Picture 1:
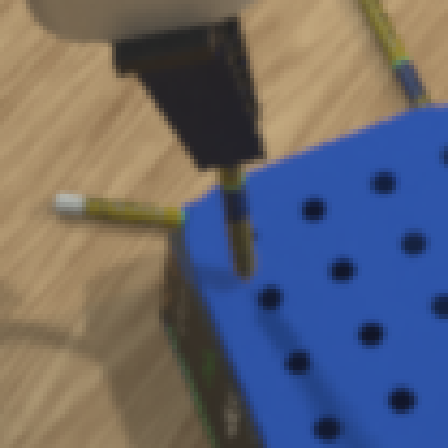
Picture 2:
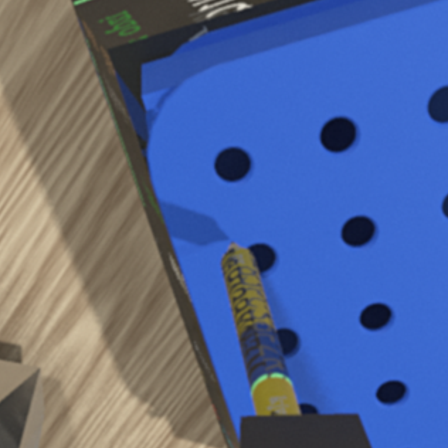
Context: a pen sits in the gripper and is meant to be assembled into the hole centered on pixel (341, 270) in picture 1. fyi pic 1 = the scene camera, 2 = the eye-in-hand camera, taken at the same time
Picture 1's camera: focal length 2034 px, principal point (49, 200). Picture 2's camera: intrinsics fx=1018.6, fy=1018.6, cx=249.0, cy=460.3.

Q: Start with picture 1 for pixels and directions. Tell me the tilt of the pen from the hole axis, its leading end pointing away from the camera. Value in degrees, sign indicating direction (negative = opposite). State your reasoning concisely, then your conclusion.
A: Leading end at (247, 282)
50 mm back along its center line: (233, 193)
If it were straight, that would be at (225, 198)
The difference has a component of 2.7 px further from the camera
At about 3.15 px/mm, that's 2.7 / 3.15 = 0.9 mm
Its back end leans asin(0.9 / 50) = 1° that way, so its leading end points nearer to the camera
So: -1
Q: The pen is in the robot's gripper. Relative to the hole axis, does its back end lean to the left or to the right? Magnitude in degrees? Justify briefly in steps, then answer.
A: Leading end at (247, 282)
50 mm back along its center line: (233, 193)
If it were straight, that would be at (225, 198)
The difference has a component of 8.7 px to the right
At about 3.69 px/mm, that's 8.7 / 3.69 = 2.4 mm
Its back end leans asin(2.4 / 50) = 3° that way, so its leading end points to the left
So: right, 3°
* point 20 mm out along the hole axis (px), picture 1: (336, 237)
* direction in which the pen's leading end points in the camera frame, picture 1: [0.16, 0.52, 0.84]
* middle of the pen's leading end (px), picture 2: (232, 242)
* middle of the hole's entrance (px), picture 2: (358, 233)
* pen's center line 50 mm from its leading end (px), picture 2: (265, 367)
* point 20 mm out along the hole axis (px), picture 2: (375, 278)
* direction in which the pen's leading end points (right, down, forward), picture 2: [-0.13, -0.61, 0.78]
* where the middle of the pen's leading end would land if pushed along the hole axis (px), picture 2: (232, 240)
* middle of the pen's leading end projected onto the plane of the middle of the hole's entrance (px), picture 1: (247, 285)
